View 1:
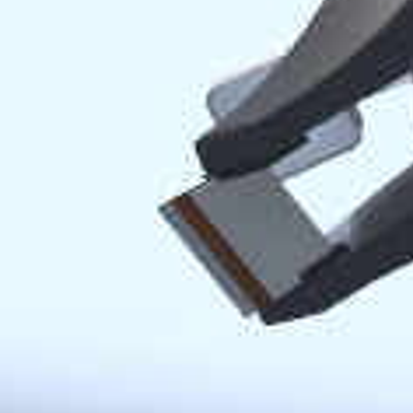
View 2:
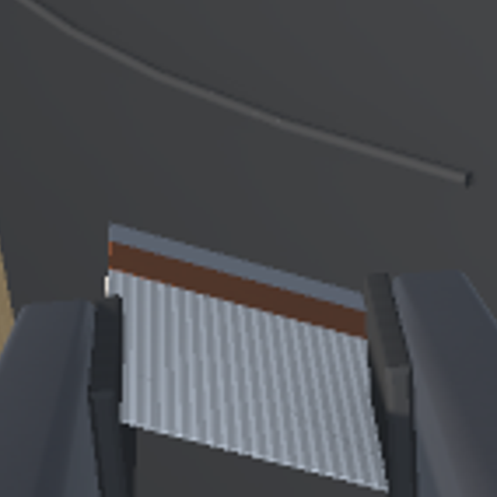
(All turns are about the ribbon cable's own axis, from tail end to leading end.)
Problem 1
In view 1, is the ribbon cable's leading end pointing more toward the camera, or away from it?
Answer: toward

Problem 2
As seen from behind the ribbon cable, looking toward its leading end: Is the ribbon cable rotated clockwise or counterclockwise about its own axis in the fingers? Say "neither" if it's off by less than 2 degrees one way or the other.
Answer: clockwise

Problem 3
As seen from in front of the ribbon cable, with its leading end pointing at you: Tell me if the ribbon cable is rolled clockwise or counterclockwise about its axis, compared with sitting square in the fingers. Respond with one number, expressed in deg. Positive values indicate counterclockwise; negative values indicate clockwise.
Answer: 23

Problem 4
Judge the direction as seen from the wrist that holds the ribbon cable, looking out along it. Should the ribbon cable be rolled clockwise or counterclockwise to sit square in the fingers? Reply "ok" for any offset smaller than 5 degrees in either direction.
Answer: counterclockwise
